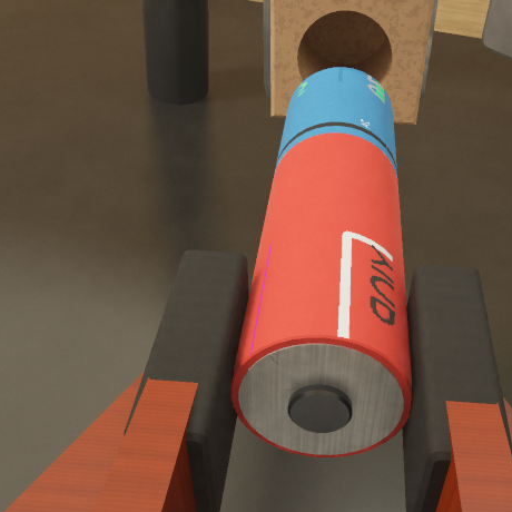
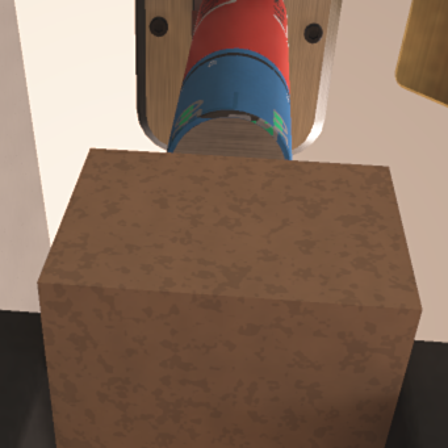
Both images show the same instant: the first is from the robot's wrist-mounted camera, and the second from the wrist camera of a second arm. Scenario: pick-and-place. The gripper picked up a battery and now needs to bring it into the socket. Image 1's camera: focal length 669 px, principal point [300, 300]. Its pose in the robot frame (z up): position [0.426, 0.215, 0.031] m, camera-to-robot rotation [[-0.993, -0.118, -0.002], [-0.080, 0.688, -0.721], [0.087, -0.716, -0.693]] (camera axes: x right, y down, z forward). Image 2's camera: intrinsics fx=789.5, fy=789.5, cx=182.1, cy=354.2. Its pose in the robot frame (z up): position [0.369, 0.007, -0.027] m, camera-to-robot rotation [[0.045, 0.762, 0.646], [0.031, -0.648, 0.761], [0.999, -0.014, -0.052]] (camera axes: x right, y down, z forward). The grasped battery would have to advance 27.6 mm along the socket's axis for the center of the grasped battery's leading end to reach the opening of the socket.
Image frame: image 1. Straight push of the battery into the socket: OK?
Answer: Yes. It's lined up and straight, so push it straight in.
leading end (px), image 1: [339, 118]
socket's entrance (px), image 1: [344, 59]
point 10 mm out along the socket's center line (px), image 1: [343, 79]
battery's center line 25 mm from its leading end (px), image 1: [334, 193]
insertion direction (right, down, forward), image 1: [0.07, -0.65, 0.76]
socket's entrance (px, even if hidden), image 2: [216, 283]
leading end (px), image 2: [227, 172]
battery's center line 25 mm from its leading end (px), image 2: [234, 101]
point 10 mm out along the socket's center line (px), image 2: [220, 237]
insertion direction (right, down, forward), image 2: [-0.09, 0.65, -0.76]
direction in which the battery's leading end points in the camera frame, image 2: [-0.09, 0.65, -0.76]
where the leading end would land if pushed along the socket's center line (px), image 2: [216, 284]
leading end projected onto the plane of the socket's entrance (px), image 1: [343, 59]
